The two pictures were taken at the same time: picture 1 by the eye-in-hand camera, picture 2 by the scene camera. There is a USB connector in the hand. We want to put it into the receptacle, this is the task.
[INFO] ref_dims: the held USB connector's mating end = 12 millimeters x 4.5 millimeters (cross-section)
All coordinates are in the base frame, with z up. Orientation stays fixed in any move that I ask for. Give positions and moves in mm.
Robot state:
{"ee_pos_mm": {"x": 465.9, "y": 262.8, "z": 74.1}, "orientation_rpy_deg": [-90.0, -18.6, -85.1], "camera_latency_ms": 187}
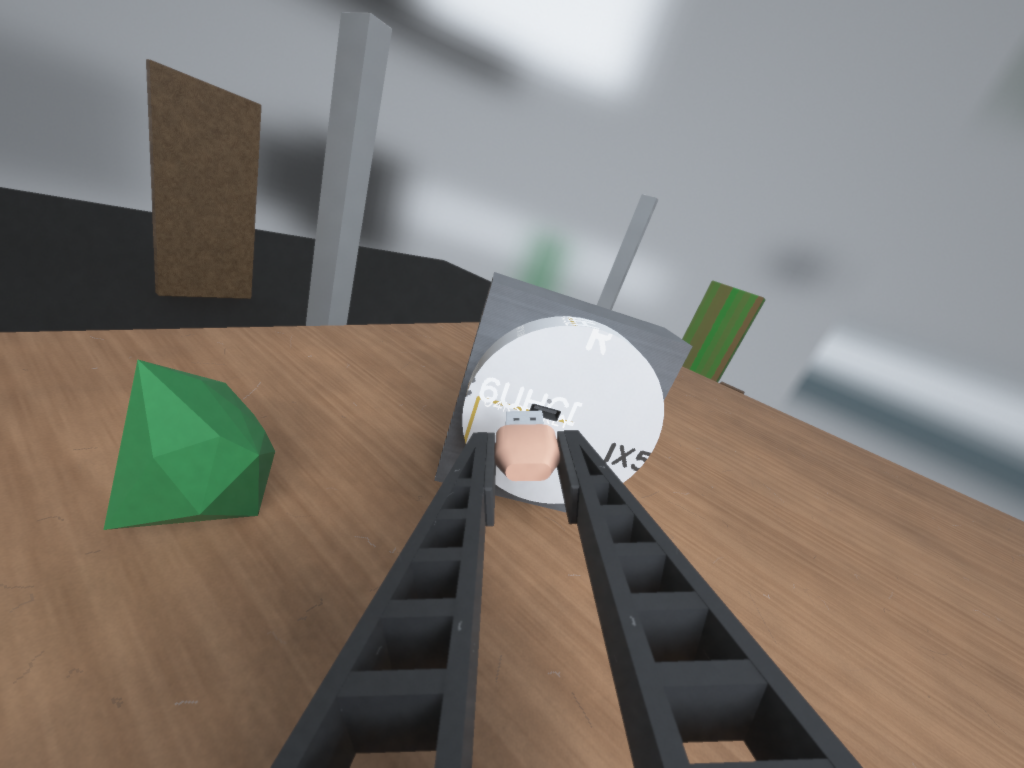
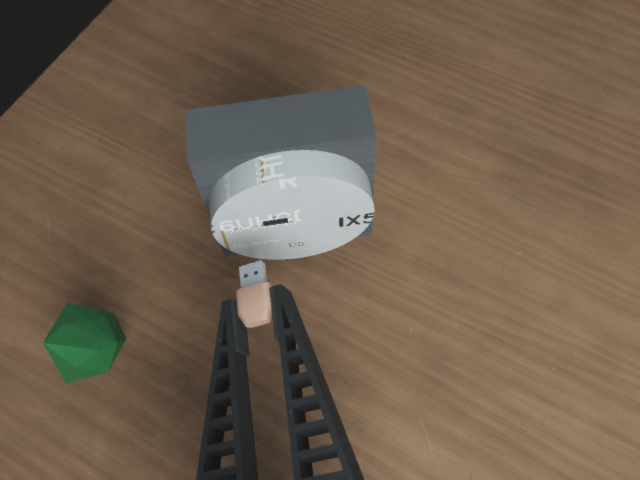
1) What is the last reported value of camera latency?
187 ms
